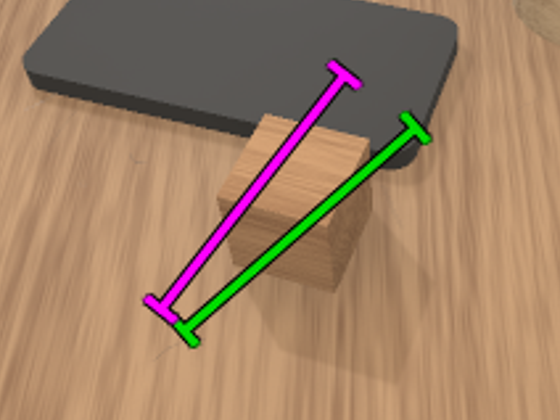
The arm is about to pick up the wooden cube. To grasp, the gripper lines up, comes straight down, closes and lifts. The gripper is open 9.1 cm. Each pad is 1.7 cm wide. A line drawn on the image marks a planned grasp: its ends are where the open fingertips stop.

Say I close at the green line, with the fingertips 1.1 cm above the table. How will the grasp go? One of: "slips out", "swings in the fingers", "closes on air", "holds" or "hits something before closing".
holds
